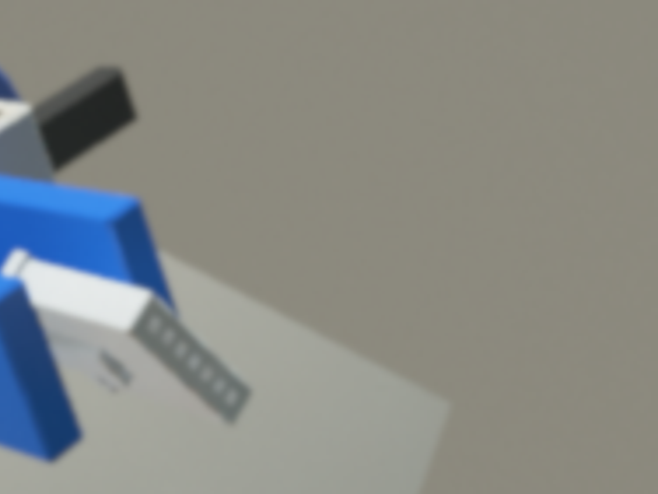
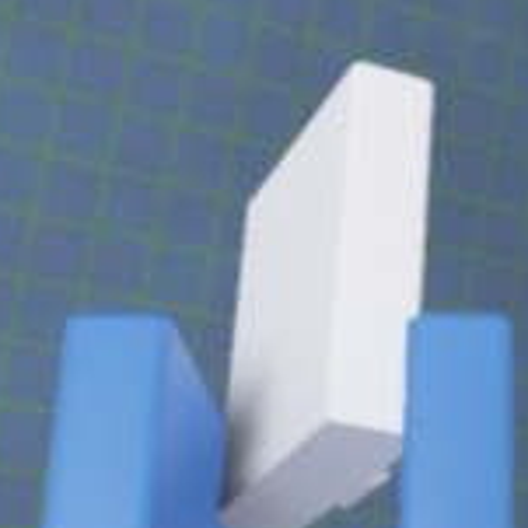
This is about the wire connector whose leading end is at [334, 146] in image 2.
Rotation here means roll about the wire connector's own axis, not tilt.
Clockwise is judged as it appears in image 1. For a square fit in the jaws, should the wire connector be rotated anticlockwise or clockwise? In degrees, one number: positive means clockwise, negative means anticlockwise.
+26
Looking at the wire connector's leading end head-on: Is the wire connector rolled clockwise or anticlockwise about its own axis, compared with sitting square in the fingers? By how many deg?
anticlockwise, 26°
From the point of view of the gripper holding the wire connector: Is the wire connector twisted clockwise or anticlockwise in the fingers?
clockwise
